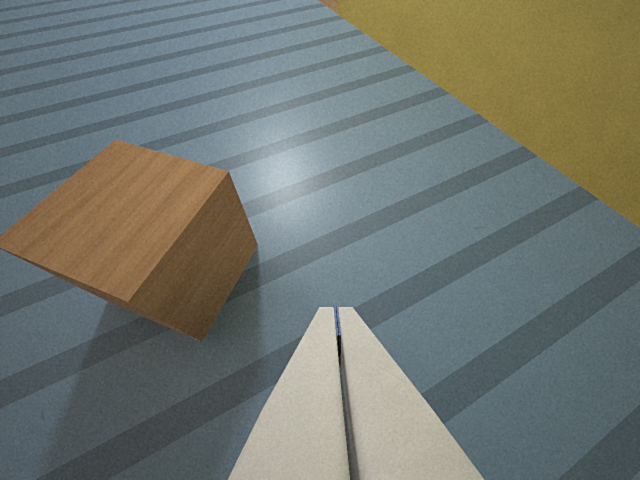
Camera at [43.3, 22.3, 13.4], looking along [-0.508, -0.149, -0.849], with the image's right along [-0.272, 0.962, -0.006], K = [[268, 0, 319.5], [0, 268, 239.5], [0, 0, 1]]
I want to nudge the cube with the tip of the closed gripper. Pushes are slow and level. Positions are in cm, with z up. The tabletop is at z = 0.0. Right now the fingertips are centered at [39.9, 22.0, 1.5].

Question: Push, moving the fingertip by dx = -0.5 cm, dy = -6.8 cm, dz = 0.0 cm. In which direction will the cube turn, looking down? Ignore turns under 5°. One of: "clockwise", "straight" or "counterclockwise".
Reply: straight

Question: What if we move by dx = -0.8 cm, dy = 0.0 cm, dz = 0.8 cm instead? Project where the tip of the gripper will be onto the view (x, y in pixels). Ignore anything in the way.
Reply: [340, 295]

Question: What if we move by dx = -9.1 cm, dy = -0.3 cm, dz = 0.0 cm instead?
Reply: [367, 174]

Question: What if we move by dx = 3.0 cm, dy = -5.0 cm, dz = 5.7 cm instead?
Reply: [103, 316]

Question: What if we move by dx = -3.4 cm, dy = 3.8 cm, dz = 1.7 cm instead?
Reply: [443, 255]
